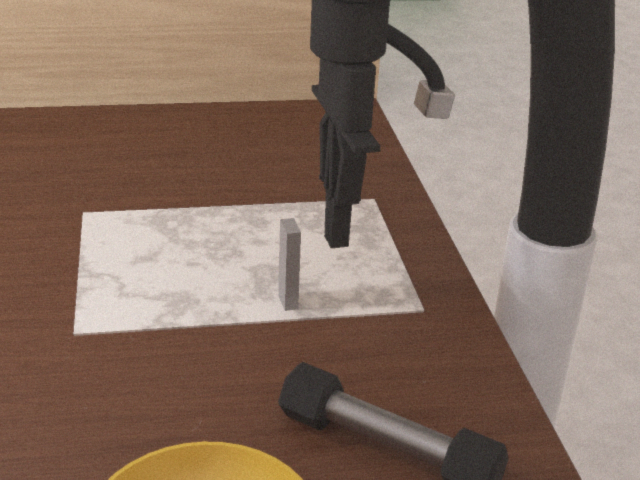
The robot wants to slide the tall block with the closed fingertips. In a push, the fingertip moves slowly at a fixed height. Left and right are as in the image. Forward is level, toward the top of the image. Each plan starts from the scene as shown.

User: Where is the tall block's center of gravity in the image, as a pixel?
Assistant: (289, 264)

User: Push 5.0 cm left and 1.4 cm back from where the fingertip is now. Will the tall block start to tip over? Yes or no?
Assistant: Yes

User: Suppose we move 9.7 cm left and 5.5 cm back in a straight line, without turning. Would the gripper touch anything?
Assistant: Yes

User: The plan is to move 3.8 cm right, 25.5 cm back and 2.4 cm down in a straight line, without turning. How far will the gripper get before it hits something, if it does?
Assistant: All the way

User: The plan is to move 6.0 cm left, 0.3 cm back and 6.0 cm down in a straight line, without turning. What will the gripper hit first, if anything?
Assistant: The tall block
